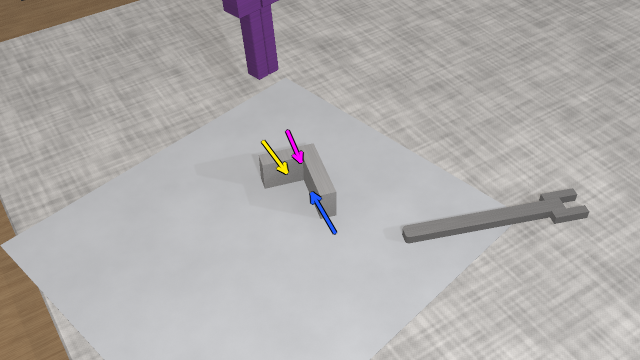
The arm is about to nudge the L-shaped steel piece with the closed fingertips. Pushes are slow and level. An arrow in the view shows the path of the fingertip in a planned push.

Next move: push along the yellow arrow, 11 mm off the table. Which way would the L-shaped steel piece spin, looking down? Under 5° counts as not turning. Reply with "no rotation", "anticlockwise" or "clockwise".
anticlockwise

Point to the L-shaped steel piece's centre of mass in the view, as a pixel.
(304, 175)
